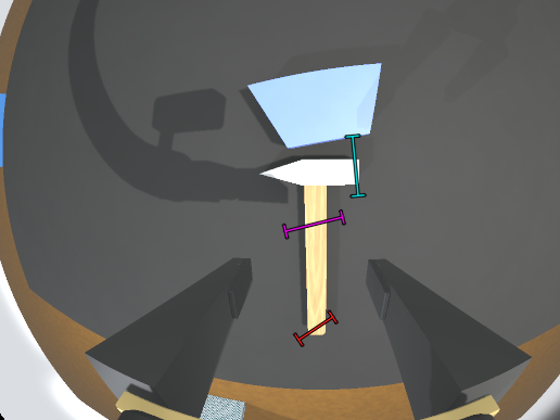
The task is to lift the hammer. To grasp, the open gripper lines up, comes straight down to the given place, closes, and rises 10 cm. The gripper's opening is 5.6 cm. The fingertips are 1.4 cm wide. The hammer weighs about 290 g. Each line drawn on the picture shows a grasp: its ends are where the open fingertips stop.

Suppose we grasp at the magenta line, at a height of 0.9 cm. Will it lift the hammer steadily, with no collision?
Yes.
